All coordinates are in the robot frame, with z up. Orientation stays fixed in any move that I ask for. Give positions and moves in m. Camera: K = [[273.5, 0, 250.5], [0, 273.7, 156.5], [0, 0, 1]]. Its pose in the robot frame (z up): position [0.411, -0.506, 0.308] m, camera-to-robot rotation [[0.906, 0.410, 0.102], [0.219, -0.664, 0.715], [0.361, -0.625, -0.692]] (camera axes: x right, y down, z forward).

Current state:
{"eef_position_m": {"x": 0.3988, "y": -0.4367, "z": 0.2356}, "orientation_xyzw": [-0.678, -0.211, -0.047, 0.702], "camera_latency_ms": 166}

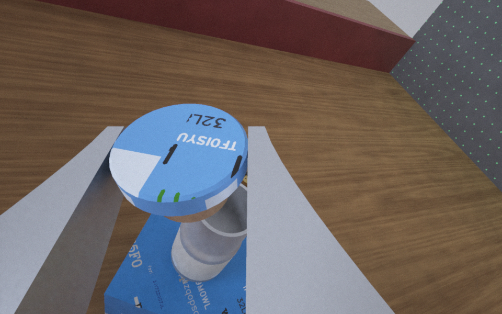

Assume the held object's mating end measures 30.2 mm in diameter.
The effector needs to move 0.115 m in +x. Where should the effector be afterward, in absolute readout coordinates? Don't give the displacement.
{"x": 0.5138, "y": -0.4367, "z": 0.2356}
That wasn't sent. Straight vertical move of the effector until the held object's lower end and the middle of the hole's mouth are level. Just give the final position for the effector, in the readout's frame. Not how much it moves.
{"x": 0.3988, "y": -0.4367, "z": 0.2036}
